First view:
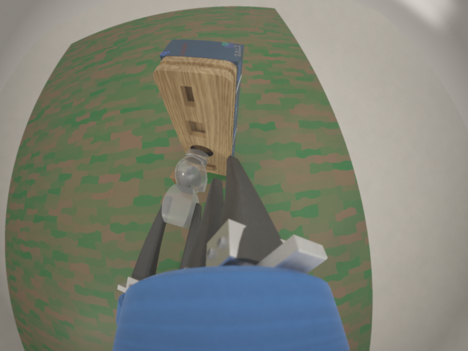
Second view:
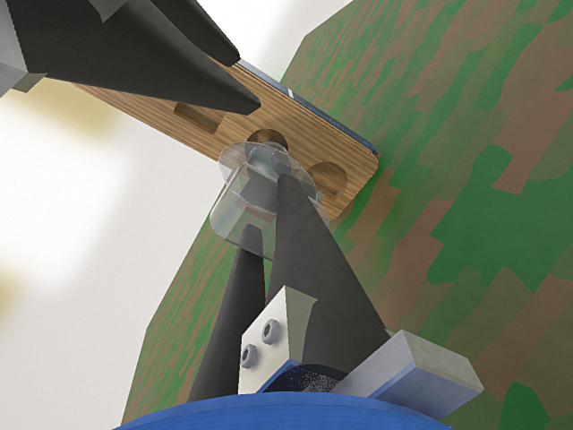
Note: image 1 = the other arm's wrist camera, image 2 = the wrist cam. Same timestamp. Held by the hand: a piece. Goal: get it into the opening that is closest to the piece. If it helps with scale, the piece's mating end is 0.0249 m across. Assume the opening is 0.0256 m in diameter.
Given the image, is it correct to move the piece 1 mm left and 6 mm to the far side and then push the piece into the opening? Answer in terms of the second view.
Not yet. That move goes the wrong way. Move the piece 1 mm left and 6 mm to the near side. Then guide it straight in.
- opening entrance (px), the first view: (201,151)
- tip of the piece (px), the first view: (197,154)
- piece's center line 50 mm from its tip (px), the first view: (184,198)
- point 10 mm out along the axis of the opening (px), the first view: (199,159)
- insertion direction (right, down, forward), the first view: [0.21, -0.92, 0.32]
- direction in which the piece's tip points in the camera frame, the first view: [0.21, -0.92, 0.32]
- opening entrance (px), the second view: (266,149)
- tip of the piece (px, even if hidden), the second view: (269,160)
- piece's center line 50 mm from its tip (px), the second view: (269,204)
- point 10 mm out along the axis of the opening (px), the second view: (266,156)
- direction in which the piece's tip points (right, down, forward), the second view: [-0.05, -0.54, 0.84]
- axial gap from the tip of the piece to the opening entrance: 2 mm
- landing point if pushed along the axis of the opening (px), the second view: (269,159)
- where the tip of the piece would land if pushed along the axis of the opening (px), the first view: (198,152)
